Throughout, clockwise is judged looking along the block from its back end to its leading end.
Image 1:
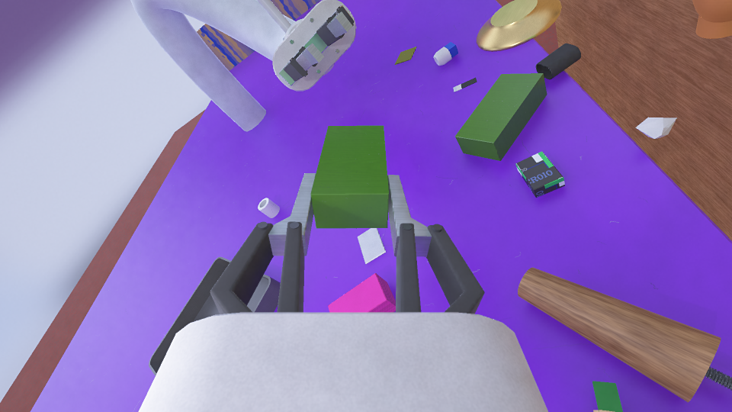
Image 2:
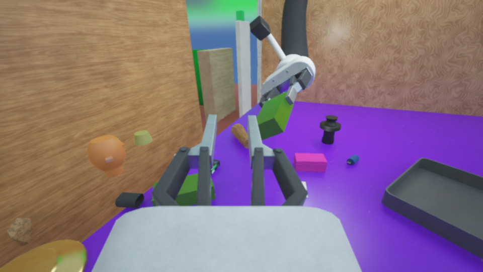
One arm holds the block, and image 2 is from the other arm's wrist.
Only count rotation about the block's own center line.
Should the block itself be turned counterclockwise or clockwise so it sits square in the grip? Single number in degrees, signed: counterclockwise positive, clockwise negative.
-3.4
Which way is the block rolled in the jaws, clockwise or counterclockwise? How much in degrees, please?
Counterclockwise, 3.4 degrees
